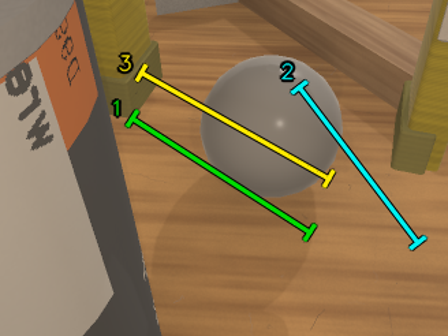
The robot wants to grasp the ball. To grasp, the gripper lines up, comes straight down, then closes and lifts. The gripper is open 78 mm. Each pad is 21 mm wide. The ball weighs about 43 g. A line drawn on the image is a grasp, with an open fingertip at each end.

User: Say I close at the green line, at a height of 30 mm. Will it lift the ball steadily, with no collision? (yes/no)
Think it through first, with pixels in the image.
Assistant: Open fingertips: [132, 118] and [309, 232]
Way in: clear.
The fingers overlap it by 7 mm from their tips.
They meet a corner or a slope.
That's too steep for friction to hold.
Answer: no
